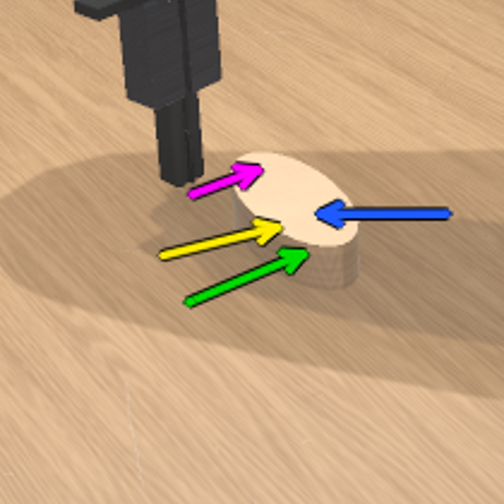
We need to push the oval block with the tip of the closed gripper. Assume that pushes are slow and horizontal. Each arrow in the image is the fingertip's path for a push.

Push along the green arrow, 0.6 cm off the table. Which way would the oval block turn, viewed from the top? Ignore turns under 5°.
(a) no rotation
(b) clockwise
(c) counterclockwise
c
